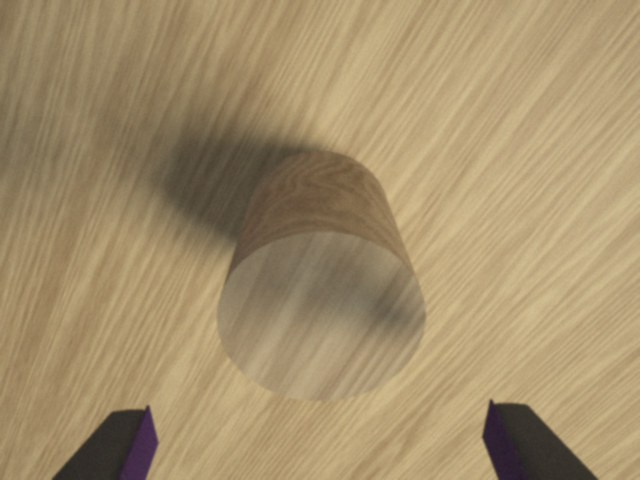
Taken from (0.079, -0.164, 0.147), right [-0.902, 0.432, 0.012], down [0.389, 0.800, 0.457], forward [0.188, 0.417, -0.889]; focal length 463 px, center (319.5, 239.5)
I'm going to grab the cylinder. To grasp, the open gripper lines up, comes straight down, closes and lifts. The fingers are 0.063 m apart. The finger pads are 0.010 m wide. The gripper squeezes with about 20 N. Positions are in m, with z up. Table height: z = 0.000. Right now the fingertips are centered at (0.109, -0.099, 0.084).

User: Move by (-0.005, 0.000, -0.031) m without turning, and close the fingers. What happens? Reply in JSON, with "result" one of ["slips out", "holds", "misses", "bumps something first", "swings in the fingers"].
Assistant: {"result": "holds"}

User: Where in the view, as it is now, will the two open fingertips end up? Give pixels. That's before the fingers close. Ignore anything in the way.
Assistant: (207, 315) and (462, 311)

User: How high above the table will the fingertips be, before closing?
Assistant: 0.054 m

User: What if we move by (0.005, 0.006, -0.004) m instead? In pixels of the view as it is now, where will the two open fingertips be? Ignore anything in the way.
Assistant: (156, 432) and (462, 427)

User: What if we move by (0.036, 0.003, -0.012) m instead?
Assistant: (49, 440) and (323, 435)

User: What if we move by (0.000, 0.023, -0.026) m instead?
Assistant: (237, 398) and (477, 394)

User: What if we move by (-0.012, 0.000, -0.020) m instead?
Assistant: (225, 334) and (506, 329)

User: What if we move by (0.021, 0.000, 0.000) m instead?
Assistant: (66, 455) and (384, 449)

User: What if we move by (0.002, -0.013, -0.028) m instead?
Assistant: (150, 294) and (421, 290)
